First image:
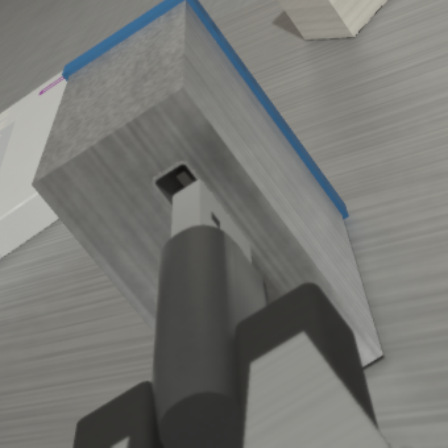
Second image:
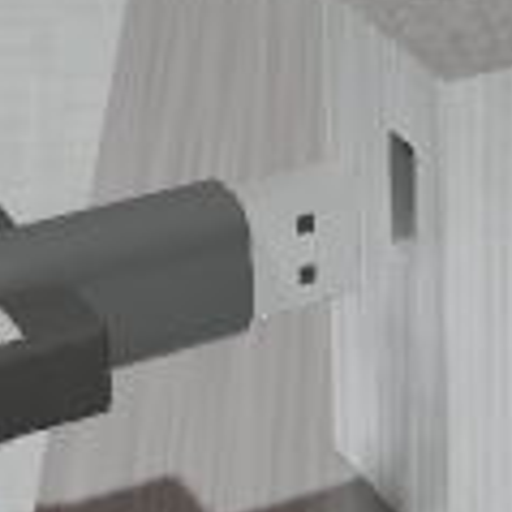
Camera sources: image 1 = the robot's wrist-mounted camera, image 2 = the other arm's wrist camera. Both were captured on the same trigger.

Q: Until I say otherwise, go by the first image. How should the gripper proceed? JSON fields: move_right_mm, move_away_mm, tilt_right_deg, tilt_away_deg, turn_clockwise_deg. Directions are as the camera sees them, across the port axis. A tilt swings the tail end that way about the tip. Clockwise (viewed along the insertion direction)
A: {"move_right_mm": -2.3, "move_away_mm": 2.0, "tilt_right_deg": 0, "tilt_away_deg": 0, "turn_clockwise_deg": 0}
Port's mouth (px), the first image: (194, 205)
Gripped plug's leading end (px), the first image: (211, 219)
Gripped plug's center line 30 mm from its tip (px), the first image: (217, 385)
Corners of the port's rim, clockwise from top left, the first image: (153, 181), (183, 162), (234, 228), (204, 246)
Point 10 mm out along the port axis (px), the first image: (194, 246)
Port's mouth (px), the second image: (403, 197)
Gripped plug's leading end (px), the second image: (351, 224)
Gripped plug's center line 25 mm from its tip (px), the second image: (98, 290)
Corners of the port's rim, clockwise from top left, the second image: (389, 127), (414, 148), (416, 267), (391, 245)
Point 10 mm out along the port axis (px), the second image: (307, 222)
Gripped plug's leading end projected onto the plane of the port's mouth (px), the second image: (418, 207)
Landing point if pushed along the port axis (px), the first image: (210, 192)
